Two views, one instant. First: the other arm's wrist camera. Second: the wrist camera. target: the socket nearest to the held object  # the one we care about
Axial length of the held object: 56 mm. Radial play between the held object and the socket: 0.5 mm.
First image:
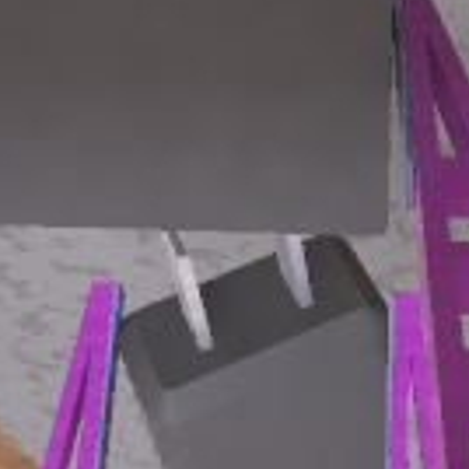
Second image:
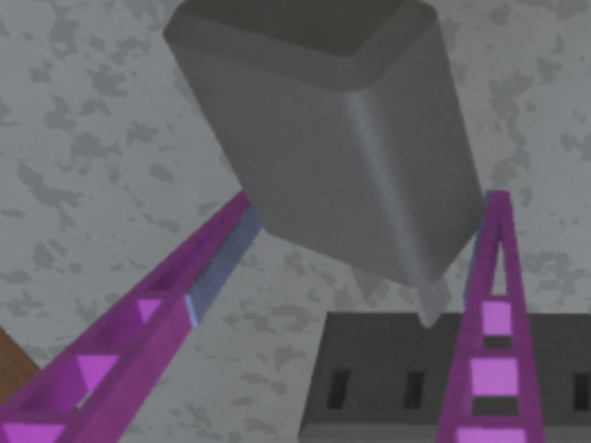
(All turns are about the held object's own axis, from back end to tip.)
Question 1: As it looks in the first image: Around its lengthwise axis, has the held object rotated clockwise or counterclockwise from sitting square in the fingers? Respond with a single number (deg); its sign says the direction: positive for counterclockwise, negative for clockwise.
27
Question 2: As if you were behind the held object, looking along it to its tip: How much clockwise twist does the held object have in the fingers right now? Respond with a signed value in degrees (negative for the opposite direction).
27
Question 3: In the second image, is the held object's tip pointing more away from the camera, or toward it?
away
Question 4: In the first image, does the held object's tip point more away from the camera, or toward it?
toward
